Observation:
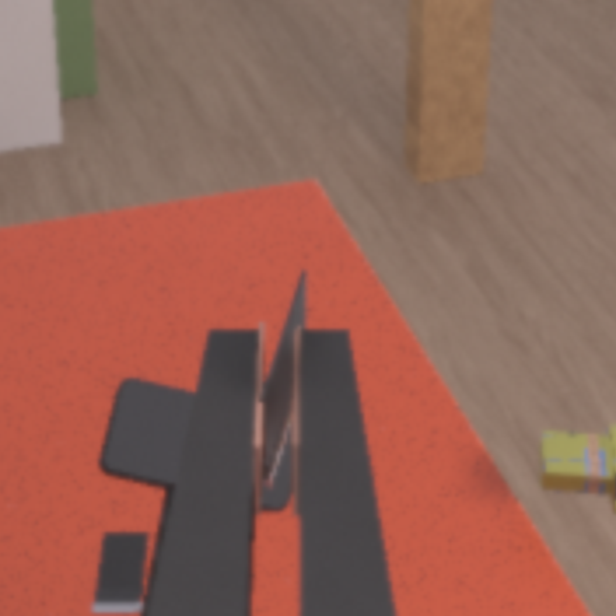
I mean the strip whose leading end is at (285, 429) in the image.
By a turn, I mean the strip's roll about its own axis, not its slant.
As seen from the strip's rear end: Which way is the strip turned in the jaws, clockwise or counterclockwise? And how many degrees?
18° clockwise
